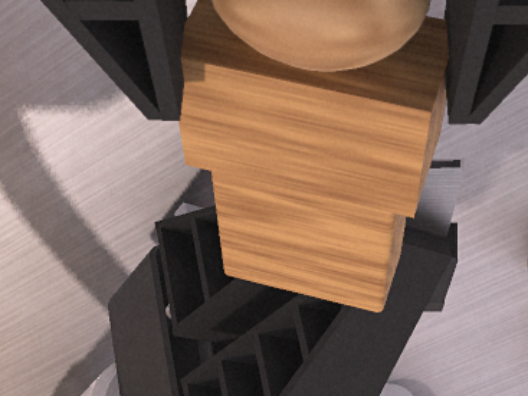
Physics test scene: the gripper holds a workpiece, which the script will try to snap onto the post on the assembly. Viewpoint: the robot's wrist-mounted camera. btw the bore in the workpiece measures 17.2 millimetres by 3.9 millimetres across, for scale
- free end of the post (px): [416, 164]
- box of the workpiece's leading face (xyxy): [222, 215, 401, 314]
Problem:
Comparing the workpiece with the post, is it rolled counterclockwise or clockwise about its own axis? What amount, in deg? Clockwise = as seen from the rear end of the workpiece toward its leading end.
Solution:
16 degrees clockwise
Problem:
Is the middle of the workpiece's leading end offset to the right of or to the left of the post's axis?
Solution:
left
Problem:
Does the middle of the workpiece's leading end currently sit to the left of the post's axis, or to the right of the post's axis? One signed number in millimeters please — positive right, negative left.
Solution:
-16.9
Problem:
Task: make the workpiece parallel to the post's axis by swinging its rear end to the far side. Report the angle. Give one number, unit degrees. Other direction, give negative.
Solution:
-21
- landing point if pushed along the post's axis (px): [313, 268]
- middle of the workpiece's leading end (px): [312, 263]
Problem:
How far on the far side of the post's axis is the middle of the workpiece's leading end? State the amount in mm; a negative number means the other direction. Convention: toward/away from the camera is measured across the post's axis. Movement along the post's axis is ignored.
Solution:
-17.4
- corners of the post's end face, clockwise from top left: [371, 162], [460, 160], [460, 167], [371, 169]
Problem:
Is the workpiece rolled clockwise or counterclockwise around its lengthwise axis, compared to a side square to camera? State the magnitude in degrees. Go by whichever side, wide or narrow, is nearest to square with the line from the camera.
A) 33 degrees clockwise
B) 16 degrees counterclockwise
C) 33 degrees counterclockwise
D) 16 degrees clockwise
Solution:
D
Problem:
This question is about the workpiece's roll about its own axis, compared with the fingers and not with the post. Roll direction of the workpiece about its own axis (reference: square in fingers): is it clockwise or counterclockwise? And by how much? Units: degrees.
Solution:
16 degrees clockwise
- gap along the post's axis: 2.8 mm
